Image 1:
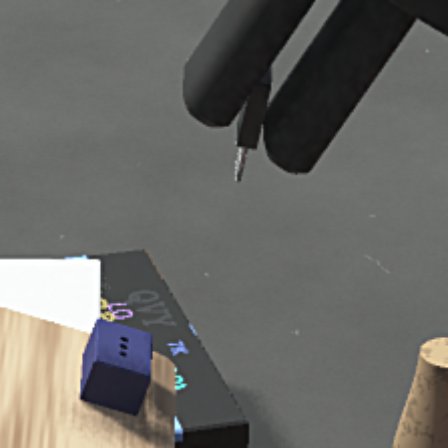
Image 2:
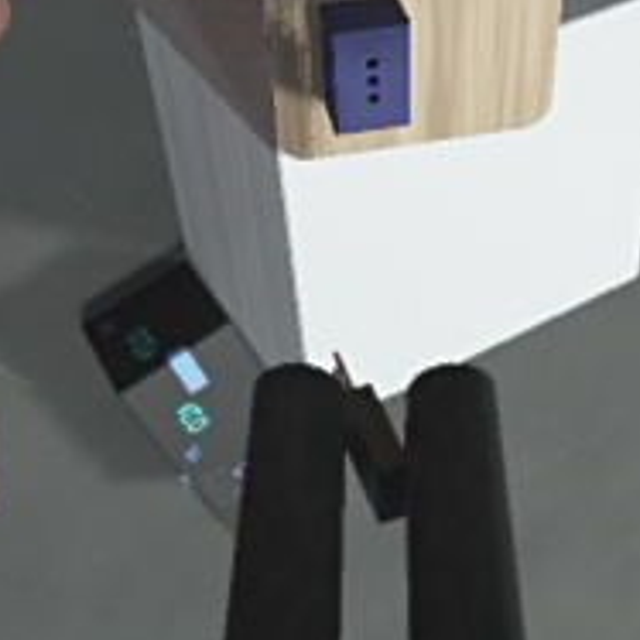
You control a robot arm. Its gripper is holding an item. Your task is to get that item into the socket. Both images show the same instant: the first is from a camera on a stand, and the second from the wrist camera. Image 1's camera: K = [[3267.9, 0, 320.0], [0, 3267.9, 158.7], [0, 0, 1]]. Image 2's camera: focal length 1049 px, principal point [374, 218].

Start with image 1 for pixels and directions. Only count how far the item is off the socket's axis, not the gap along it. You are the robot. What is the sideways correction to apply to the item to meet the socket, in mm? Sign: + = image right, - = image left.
-7.4 mm
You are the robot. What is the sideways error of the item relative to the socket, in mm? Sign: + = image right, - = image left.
+7.4 mm
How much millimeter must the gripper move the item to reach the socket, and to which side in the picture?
7.4 mm to the left
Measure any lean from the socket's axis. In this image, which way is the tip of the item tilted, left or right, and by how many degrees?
Right, 7 degrees
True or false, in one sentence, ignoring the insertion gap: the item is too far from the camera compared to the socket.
True, it is too far from the camera.
